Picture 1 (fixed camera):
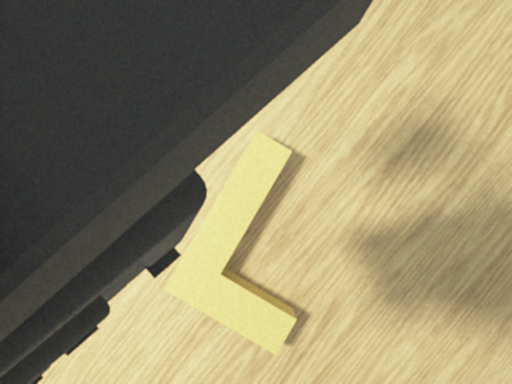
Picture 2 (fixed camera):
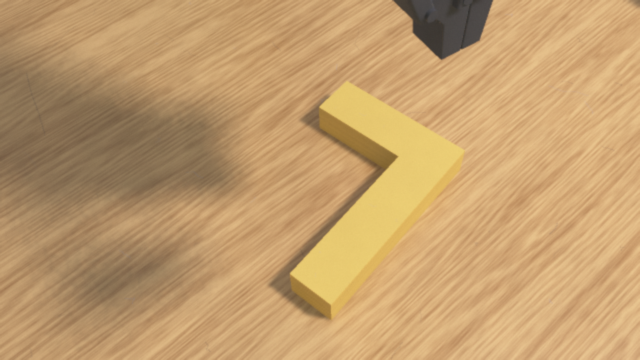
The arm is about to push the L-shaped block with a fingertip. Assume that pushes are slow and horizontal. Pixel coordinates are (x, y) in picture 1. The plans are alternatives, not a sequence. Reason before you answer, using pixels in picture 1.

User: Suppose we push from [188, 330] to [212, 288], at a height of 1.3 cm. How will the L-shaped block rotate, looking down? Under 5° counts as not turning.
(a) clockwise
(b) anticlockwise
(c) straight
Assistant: Center of mass: [235, 248]
The line of the push goes through the center of mass.
That leaves almost no lever to turn it.
Answer: c

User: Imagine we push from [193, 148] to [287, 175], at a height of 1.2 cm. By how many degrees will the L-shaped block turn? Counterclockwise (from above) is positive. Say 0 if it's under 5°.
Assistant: Center of mass: [235, 248]
Looking along the push, its line passes 5.8 cm left of the center of mass.
Pushing on the left turns it clockwise.
Answer: -28
